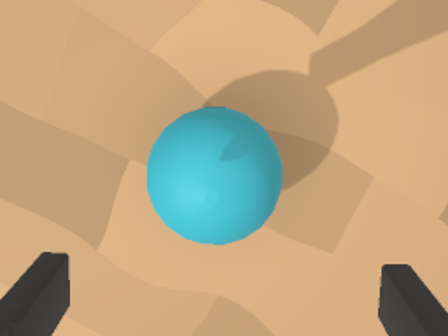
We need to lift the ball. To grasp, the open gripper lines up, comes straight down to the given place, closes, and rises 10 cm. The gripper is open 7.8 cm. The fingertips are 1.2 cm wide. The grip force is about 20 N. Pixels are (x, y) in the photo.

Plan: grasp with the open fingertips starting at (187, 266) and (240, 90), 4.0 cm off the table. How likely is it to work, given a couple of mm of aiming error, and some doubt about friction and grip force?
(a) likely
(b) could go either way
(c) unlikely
b
